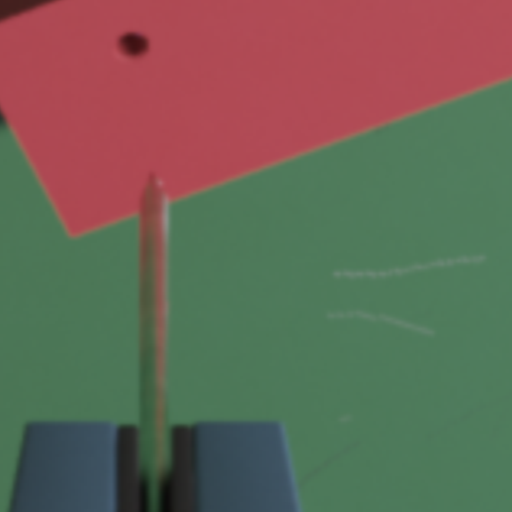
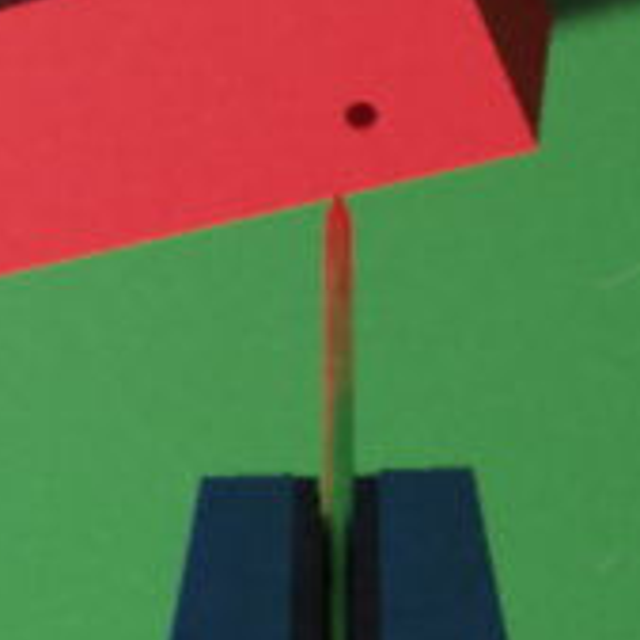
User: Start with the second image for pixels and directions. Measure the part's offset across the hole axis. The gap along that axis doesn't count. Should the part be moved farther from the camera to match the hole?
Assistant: Yes

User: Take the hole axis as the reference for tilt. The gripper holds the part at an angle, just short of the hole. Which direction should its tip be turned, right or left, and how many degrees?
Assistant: Right, 8 degrees

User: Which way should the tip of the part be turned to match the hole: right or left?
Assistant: Right

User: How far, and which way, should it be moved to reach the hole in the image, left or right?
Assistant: 1 mm right

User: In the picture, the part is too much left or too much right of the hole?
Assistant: Too much left

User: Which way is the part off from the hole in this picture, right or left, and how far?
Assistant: Left, 1 mm
